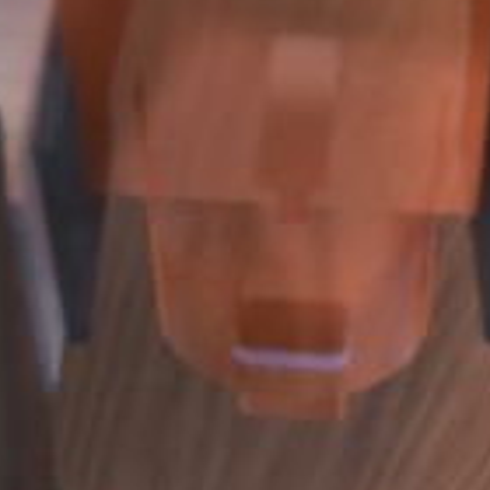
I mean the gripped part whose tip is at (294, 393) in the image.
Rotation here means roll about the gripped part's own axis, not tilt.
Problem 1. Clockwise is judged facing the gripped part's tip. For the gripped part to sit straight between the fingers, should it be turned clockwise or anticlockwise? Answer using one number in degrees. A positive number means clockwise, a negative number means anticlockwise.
5
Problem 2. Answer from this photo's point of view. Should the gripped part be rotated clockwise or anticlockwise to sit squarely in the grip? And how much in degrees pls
anticlockwise, 5°
